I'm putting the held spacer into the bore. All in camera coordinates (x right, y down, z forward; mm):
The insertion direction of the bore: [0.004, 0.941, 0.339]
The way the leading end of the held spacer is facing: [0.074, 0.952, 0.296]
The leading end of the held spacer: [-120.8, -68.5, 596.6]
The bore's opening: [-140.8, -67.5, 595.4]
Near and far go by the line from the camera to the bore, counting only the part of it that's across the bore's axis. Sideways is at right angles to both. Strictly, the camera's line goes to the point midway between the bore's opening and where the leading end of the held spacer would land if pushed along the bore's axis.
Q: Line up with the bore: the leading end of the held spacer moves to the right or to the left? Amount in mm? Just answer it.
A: left, 20 mm
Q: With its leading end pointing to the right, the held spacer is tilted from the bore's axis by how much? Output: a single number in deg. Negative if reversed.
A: 3
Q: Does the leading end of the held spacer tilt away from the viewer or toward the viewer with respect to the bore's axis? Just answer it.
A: toward
